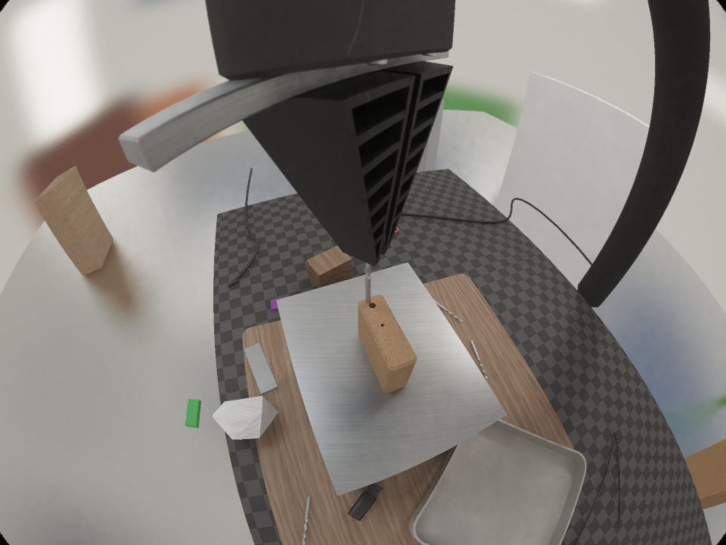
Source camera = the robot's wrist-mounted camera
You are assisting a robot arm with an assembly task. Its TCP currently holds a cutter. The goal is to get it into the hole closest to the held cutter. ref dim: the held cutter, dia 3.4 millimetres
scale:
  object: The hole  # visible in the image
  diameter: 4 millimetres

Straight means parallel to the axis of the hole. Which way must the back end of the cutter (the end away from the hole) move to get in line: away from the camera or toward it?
Away from the camera

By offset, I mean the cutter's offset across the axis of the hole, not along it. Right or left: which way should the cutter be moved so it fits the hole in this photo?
right

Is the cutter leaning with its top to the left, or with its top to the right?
Top to the left

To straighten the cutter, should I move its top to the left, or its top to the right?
Top to the right

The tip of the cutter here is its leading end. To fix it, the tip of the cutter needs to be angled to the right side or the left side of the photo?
It needs to be angled to the left side.

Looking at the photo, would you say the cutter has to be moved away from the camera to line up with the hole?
No

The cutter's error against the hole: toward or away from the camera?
Away
